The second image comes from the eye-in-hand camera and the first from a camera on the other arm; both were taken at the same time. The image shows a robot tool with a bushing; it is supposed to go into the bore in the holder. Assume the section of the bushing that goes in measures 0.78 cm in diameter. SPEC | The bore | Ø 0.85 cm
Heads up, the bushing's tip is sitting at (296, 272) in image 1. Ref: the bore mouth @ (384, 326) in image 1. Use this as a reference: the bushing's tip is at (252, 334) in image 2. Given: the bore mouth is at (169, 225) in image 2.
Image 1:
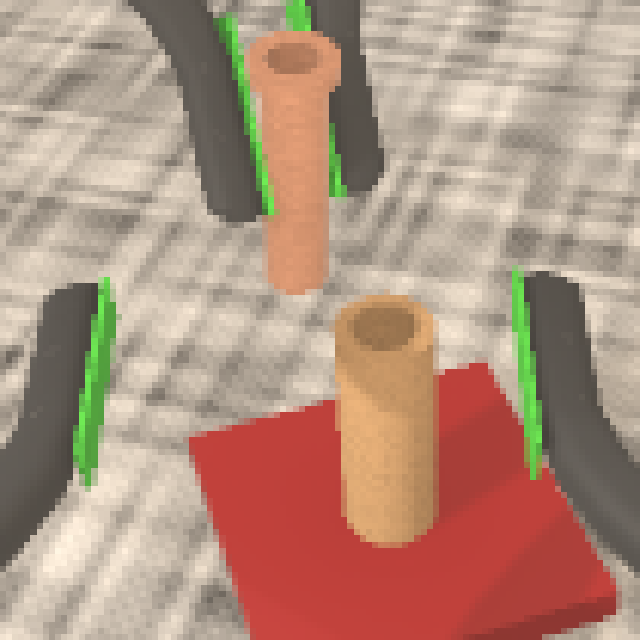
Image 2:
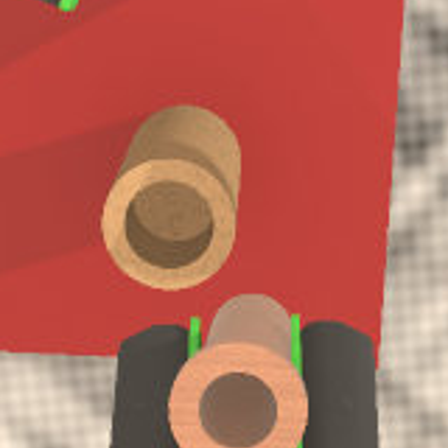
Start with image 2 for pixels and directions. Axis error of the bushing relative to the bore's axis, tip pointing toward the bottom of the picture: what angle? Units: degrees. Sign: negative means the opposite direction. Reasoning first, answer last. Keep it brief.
Tip at (252, 334)
30 mm back along its center line: (239, 404)
If it were straight, that would be at (248, 441)
The difference has a component of 36.2 px toward the top of the picture
At about 12.25 px/mm, that's 36.2 / 12.25 = 3.0 mm
Its back end leans asin(3.0 / 30) = 6° that way, so its tip points toward the bottom of the picture
Answer: 6
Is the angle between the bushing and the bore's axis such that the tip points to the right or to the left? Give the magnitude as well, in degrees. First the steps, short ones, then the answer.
Tip at (252, 334)
30 mm back along its center line: (239, 404)
If it were straight, that would be at (248, 441)
The difference has a component of 9.4 px to the left
At about 12.95 px/mm, that's 9.4 / 12.95 = 0.7 mm
Its back end leans asin(0.7 / 30) = 1° that way, so its tip points to the right
Answer: right, 1°
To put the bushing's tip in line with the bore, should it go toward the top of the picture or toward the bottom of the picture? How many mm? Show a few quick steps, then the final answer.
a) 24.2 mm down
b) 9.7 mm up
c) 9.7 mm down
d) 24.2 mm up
Tip at (252, 334), bore at (169, 225)
Gap along the axis ≈ 3.9 mm
Pushed straight in, it lands at (252, 323)
Its miss has a component of 98.8 px toward the bottom of the picture
Scale that way ≈ 10.21 px/mm
Offset = 98.8 / 10.21 = 9.7 mm
Answer: b
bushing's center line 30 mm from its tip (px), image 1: (293, 74)
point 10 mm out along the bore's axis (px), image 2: (163, 249)
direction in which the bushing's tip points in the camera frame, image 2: [0.00, -0.21, 0.98]
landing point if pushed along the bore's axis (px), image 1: (298, 296)
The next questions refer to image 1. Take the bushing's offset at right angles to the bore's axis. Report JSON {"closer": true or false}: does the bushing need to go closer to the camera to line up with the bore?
{"closer": true}
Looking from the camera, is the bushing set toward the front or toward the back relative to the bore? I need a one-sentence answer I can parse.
It is set toward the back.
